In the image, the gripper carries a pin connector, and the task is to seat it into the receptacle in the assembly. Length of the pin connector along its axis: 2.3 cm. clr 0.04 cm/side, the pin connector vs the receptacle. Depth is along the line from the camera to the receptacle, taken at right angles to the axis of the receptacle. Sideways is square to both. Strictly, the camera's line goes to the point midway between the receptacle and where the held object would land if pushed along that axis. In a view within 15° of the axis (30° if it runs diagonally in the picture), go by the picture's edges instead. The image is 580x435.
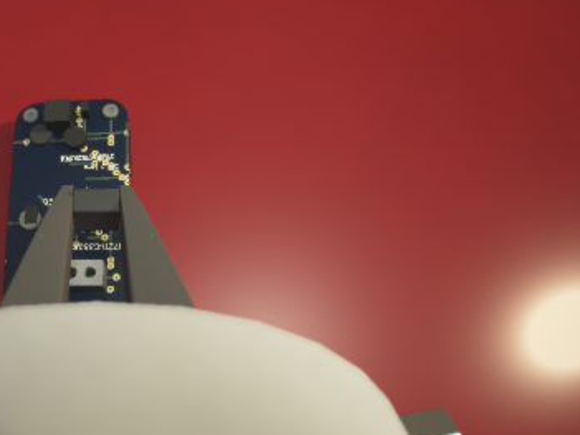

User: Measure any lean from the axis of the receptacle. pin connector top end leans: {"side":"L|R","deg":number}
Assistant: {"side":"R","deg":7}
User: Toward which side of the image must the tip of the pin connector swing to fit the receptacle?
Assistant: Right
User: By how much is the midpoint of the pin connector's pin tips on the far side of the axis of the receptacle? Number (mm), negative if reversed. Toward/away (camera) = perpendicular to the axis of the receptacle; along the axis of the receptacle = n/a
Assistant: 8.0
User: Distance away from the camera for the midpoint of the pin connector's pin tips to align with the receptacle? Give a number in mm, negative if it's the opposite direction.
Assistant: -8.0
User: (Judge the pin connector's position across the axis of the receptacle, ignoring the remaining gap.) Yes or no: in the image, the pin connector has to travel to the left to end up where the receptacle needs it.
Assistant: Yes
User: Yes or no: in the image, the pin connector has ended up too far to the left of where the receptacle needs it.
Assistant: No
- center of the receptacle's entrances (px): (80, 272)
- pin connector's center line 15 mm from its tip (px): (96, 211)
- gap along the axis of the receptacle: 0.6 mm
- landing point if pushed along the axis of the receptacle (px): (96, 230)
